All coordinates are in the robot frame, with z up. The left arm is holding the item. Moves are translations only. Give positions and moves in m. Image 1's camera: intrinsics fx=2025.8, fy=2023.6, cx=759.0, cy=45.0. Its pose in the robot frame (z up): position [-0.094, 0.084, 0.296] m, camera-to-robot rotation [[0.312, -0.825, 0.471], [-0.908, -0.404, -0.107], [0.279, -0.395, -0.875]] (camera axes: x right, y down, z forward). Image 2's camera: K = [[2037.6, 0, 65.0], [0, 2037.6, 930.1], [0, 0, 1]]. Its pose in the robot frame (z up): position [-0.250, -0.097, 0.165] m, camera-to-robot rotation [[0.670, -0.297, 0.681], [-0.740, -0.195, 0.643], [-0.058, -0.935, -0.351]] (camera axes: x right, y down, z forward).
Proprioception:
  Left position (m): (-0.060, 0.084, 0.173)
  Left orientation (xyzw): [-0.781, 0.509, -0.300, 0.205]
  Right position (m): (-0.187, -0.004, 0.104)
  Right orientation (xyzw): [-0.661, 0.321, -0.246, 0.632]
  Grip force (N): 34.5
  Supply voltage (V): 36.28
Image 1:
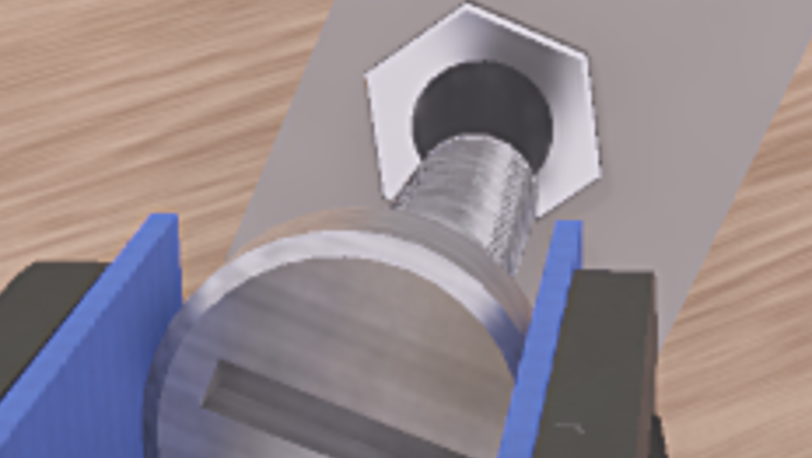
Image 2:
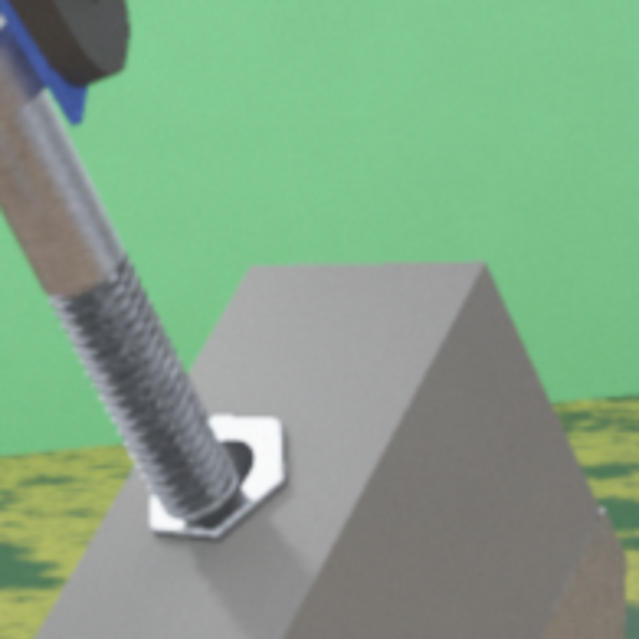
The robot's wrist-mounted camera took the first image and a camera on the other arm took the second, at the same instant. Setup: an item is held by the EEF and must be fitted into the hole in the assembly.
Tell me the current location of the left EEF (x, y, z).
(-0.060, 0.084, 0.173)
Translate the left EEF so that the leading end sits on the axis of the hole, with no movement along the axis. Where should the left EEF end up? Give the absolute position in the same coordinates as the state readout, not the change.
(-0.056, 0.086, 0.177)
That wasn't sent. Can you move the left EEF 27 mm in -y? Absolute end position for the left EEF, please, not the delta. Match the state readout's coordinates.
(-0.060, 0.057, 0.173)
